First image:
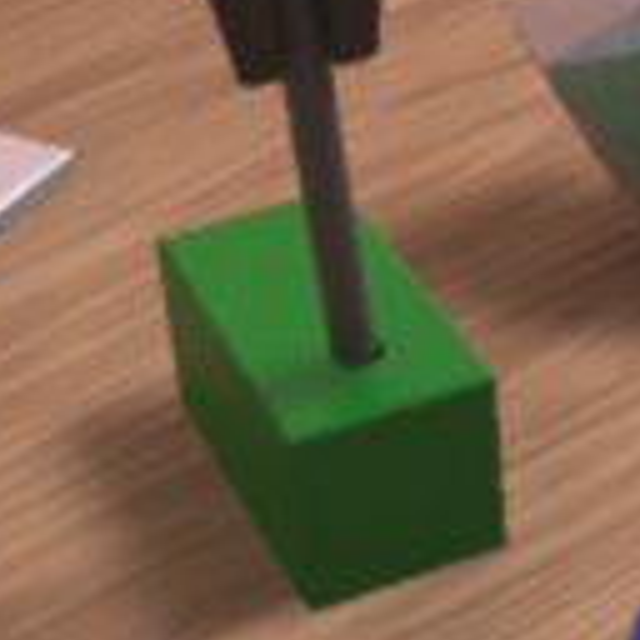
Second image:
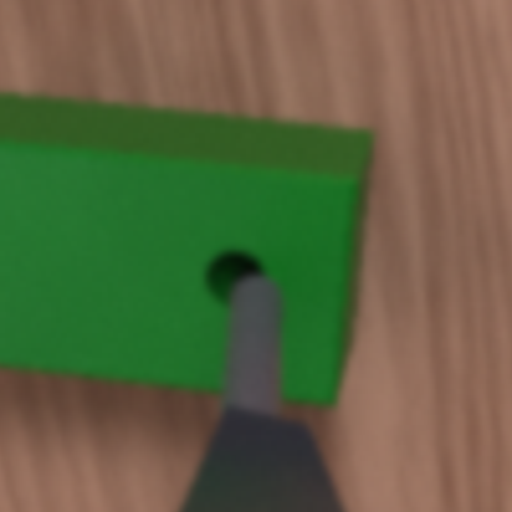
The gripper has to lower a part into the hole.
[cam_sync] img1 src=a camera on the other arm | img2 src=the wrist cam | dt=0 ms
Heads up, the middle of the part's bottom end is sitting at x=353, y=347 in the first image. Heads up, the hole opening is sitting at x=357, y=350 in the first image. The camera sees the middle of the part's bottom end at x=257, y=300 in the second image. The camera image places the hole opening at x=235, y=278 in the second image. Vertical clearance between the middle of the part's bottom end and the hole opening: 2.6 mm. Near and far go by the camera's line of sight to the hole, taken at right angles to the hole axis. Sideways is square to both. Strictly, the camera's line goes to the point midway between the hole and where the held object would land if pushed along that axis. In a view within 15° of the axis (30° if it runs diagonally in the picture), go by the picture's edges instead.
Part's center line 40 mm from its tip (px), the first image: x=304, y=64
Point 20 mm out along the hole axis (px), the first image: x=341, y=202
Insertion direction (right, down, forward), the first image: [-0.03, 0.72, 0.70]
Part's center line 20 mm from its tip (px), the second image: x=252, y=380
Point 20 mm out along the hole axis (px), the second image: x=206, y=336
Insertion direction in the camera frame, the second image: [0.10, -0.34, 0.94]
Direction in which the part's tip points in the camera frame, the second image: [0.00, -0.43, 0.90]
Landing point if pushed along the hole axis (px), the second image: x=260, y=293
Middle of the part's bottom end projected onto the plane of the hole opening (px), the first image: x=355, y=366

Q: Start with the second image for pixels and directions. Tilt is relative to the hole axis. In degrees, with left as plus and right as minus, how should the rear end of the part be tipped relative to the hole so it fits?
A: +7.8°

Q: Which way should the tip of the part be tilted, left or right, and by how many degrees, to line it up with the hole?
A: Right, 7.8 degrees

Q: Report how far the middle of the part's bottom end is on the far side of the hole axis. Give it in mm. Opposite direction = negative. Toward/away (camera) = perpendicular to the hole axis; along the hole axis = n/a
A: 0

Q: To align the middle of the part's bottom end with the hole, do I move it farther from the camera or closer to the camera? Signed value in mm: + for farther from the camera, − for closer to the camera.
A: 0

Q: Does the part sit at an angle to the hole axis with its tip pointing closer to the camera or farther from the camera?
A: Closer

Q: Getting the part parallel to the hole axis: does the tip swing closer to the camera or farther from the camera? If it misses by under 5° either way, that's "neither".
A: neither
